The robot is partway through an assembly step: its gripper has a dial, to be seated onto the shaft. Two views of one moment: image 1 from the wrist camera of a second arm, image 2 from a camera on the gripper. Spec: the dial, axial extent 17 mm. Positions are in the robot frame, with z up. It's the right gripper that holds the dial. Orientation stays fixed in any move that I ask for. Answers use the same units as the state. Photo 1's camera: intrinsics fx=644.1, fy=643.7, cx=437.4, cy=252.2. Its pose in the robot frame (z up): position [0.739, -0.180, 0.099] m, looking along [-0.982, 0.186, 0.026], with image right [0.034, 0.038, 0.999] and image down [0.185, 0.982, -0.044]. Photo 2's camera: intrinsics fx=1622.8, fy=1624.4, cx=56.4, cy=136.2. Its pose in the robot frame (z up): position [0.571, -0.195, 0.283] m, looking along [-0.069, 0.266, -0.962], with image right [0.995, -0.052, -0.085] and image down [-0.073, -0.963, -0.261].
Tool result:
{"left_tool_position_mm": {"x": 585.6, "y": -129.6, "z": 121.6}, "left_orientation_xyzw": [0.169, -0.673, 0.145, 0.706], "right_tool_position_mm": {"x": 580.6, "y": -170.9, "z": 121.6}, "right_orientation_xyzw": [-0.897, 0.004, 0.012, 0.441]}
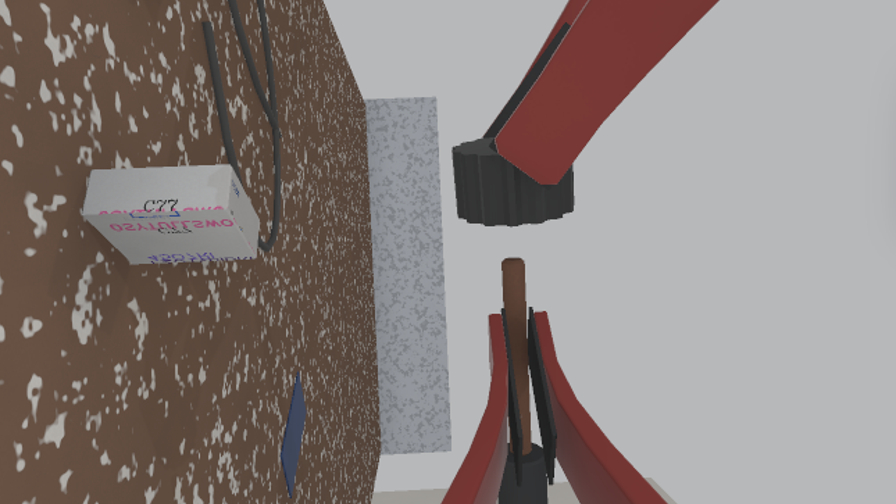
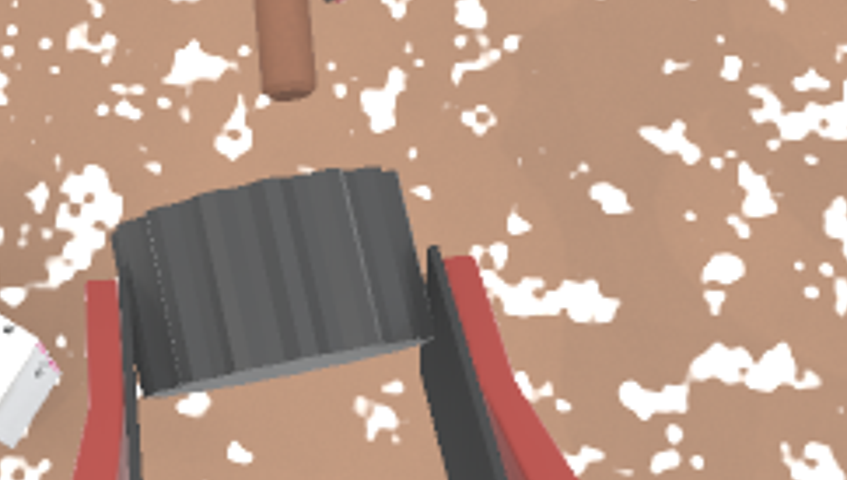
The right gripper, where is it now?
{"x": 580.6, "y": -170.9, "z": 121.6}
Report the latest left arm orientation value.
[0.169, -0.673, 0.145, 0.706]
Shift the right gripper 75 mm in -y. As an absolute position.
{"x": 580.6, "y": -245.9, "z": 121.6}
